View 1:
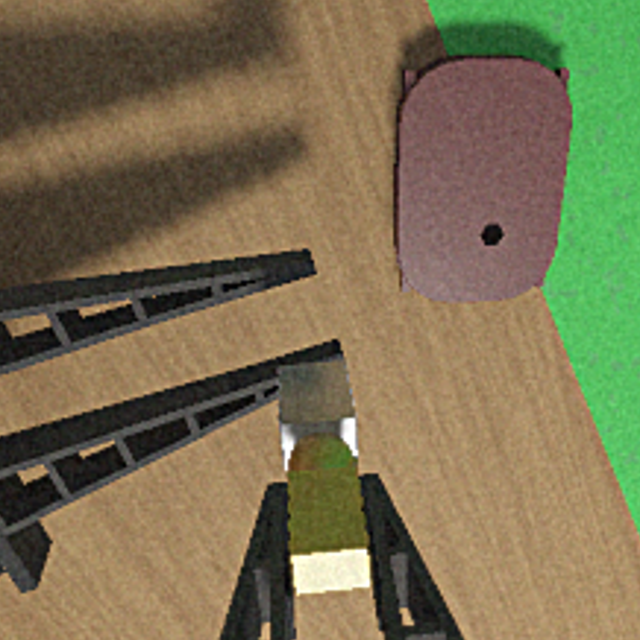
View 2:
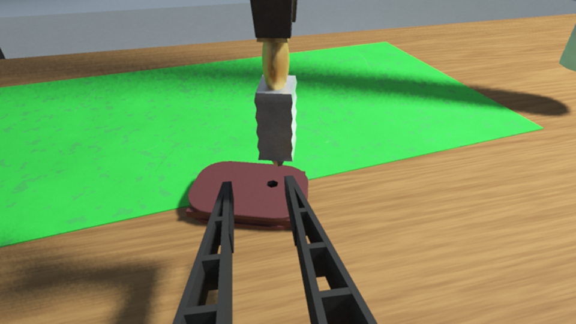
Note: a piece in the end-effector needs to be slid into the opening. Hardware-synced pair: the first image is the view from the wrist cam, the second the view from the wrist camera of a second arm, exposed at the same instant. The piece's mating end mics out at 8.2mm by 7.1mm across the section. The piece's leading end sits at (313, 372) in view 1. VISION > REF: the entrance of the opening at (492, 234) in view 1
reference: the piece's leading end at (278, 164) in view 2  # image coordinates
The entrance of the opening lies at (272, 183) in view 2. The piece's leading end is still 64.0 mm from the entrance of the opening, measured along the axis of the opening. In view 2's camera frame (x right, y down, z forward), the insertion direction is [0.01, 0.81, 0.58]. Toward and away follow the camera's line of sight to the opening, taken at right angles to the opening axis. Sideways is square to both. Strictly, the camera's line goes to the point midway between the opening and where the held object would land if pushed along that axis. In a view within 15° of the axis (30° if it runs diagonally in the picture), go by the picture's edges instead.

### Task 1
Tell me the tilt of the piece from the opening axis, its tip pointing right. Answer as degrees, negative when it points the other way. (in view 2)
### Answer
0
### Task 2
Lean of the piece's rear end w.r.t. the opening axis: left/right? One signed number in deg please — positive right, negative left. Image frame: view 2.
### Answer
0
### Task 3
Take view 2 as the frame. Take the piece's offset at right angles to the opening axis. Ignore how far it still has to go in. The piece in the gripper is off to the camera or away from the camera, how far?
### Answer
To the camera, 65.6 mm.
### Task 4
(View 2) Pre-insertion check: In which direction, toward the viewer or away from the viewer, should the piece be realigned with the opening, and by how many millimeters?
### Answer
Away from the viewer, 65.6 mm
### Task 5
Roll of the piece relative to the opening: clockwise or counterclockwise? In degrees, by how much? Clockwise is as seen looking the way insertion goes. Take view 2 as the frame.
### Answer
2° counterclockwise
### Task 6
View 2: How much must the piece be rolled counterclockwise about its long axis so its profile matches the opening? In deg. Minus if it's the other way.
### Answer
-2
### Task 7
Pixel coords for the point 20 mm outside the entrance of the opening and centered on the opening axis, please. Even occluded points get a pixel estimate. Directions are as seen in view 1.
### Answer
(507, 254)
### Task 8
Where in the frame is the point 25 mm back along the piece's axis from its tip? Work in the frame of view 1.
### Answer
(317, 419)
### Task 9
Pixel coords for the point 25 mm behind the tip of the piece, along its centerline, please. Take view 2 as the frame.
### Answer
(277, 111)
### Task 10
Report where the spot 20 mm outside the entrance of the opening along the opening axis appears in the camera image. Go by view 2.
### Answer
(271, 159)
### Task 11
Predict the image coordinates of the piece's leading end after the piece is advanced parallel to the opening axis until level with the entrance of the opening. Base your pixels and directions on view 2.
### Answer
(280, 261)
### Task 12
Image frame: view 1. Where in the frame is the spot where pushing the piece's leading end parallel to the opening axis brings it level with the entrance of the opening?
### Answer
(305, 285)
